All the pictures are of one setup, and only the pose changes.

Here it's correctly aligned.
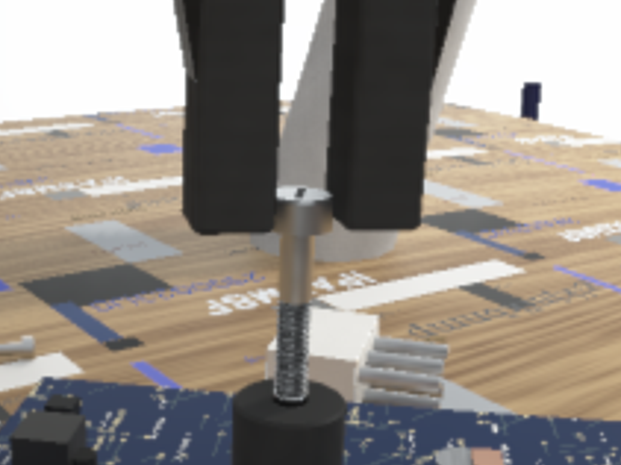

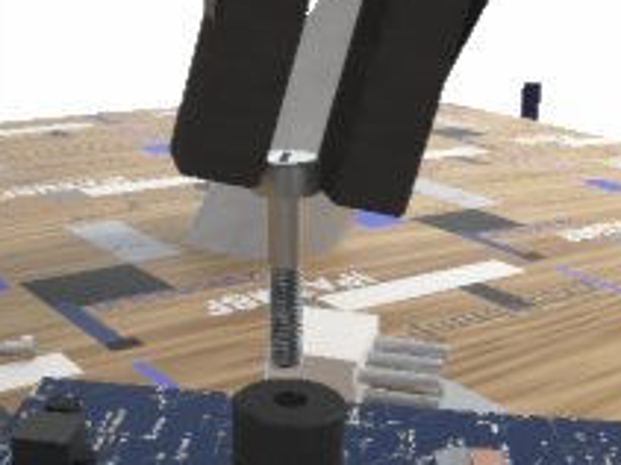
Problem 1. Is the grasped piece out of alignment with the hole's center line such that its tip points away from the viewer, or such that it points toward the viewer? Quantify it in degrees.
0.6° away
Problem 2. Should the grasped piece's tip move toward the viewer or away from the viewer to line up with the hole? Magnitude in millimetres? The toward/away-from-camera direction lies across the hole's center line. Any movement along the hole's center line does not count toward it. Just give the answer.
1.0 mm away
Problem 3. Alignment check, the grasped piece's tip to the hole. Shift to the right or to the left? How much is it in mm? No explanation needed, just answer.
0.7 mm right
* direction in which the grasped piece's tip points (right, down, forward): [-0.01, 0.93, 0.37]

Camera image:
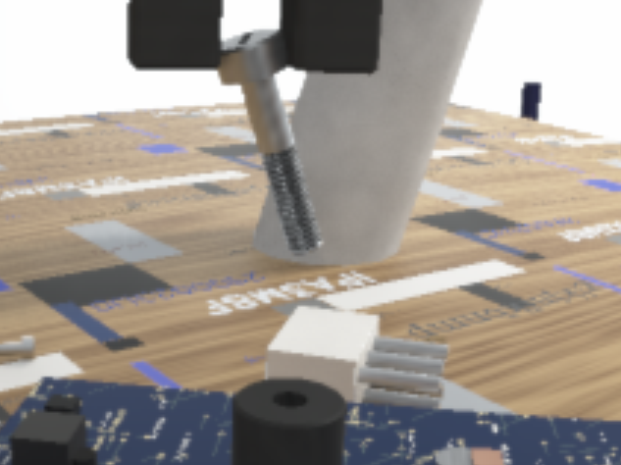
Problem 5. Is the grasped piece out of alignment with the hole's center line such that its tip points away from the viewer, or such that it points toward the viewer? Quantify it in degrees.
9.2° away
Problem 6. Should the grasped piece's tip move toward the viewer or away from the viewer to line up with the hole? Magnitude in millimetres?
1.0 mm away
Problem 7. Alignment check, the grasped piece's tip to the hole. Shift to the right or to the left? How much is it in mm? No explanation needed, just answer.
0.9 mm left
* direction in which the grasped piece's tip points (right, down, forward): [0.25, 0.84, 0.49]

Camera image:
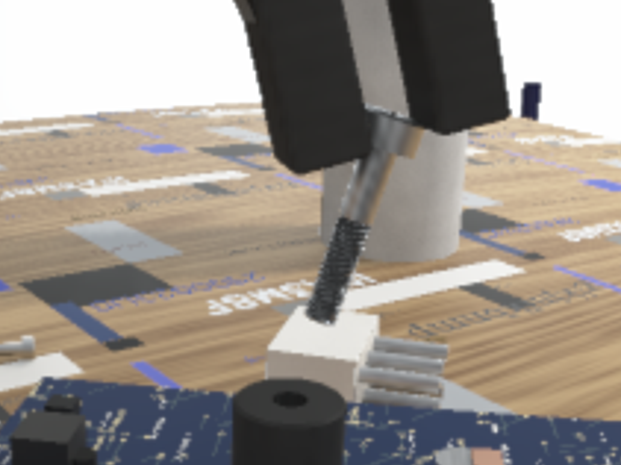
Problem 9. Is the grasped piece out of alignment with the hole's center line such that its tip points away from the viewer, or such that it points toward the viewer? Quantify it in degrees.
3.9° toward
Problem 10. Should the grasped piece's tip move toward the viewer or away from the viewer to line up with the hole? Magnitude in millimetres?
2.3 mm away
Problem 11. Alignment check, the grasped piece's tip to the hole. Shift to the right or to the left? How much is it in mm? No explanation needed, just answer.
2.9 mm left
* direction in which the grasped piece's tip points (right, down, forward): [-0.32, 0.90, 0.28]

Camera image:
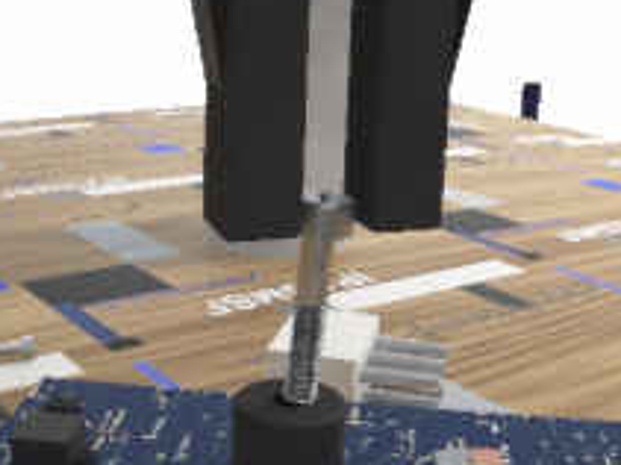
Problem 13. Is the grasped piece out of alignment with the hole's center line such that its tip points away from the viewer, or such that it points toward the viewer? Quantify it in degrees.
0.5° toward
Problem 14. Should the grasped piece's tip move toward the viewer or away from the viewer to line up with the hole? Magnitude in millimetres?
0.4 mm toward
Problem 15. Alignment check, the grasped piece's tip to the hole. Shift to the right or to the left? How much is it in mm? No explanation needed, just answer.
1.2 mm left
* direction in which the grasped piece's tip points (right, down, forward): [-0.11, 0.93, 0.35]

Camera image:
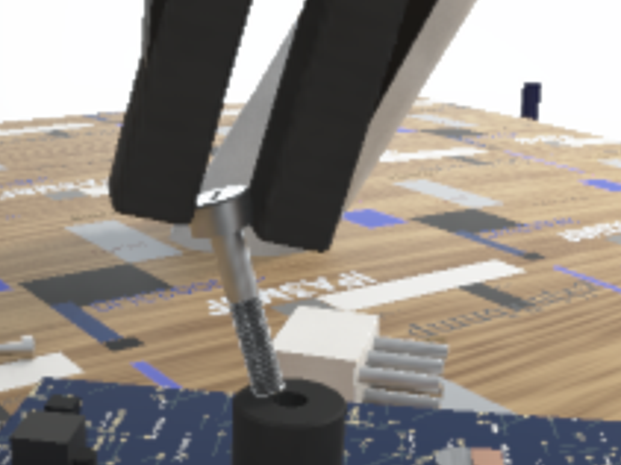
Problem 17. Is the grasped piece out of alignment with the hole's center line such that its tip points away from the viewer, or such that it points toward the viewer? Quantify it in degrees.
1.5° toward
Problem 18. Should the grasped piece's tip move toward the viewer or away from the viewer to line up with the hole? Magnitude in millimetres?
0.9 mm toward
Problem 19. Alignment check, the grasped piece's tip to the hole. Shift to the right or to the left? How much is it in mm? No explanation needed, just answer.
2.5 mm right
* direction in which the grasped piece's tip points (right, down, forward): [0.23, 0.91, 0.34]

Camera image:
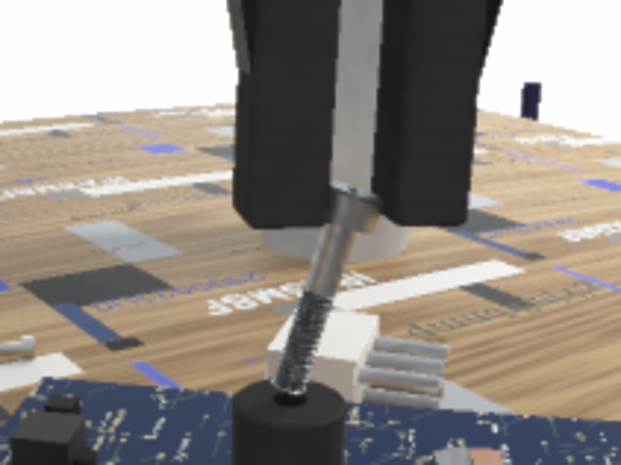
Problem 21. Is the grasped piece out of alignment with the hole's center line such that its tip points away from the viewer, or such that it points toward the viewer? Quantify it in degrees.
4.4° toward
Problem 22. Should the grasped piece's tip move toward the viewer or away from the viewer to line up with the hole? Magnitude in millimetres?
1.1 mm away
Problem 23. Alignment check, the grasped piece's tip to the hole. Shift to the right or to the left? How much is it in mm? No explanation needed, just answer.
0.3 mm right
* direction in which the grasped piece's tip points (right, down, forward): [-0.31, 0.91, 0.27]

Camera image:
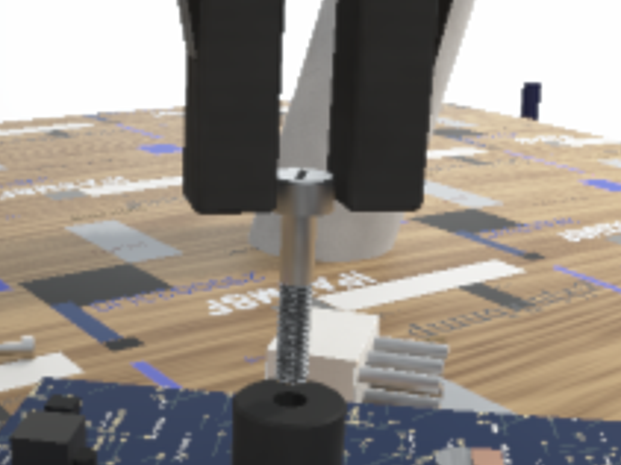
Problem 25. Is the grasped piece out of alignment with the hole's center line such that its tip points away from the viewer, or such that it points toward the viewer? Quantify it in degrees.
0.0°
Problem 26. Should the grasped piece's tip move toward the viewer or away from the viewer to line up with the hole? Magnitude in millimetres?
0.1 mm away
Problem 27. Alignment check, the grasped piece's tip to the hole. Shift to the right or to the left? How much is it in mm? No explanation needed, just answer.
0.1 mm left
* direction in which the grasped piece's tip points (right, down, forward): [-0.05, 0.93, 0.36]
